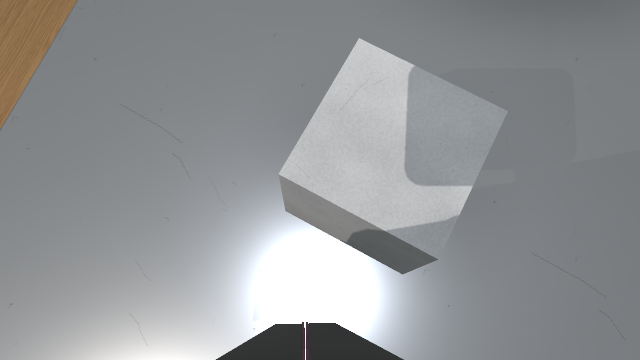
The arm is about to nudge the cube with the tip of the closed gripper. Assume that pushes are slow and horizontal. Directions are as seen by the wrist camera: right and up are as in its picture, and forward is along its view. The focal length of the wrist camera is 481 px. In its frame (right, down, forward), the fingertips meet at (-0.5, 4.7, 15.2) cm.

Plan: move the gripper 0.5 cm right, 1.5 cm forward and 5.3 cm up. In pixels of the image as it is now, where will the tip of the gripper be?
(320, 162)

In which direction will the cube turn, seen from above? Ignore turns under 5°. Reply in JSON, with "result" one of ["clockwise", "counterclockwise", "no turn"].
{"result": "clockwise"}

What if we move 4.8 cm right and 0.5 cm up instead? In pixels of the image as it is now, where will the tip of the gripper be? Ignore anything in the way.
(456, 312)

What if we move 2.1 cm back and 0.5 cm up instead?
(302, 334)
